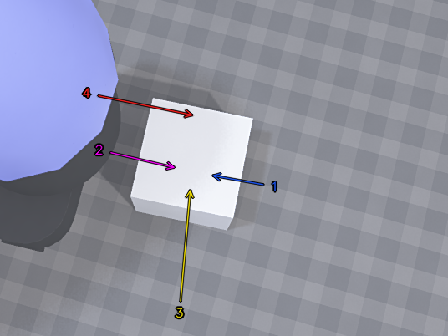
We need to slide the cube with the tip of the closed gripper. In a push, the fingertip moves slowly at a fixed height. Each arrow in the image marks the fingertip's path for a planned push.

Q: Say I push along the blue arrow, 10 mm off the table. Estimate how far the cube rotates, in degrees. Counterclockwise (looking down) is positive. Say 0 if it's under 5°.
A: 0
